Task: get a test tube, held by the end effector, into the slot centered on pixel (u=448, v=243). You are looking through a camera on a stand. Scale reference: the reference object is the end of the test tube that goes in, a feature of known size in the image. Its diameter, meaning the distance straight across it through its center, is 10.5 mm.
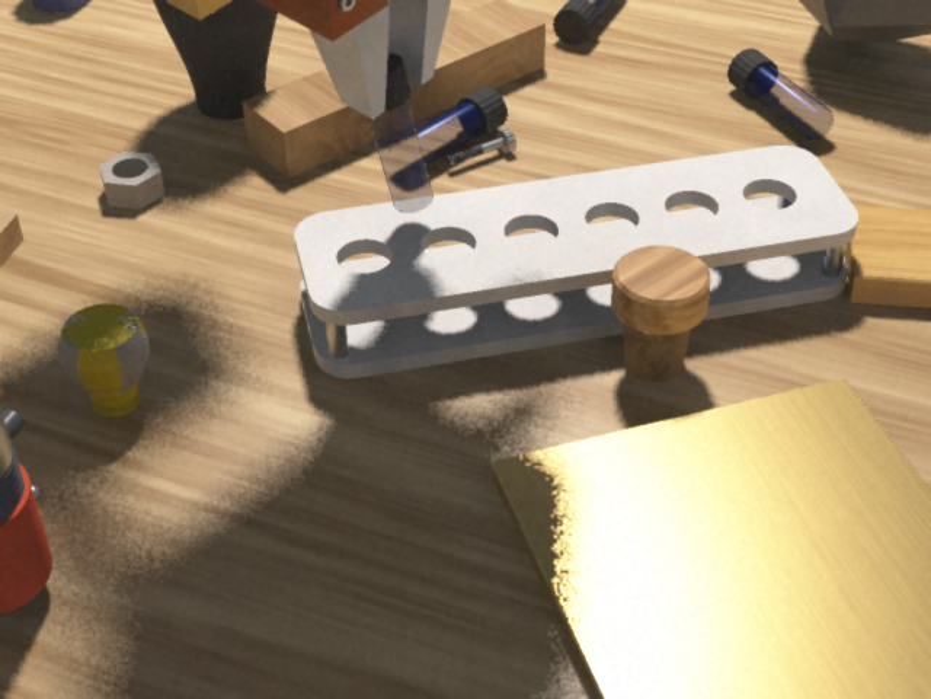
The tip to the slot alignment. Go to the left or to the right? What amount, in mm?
Right, 8.3 mm
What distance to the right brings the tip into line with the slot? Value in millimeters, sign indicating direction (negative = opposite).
8.3
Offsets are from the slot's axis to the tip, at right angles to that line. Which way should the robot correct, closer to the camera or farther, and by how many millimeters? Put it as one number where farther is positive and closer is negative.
-8.5 mm
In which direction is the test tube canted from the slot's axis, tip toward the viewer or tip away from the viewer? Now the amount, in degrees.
Toward, 4 degrees
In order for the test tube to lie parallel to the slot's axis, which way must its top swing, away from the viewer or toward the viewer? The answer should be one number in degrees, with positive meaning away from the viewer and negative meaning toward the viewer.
-4
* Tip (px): (414, 202)
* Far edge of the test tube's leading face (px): (414, 193)
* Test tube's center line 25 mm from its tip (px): (390, 116)
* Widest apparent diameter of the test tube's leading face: 37 px
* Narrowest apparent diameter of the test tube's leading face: 19 px
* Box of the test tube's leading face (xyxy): [396, 192, 432, 213]
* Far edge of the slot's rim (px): (447, 226)
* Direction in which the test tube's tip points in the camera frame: [0.21, 0.78, 0.59]
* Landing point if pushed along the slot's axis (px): (415, 224)
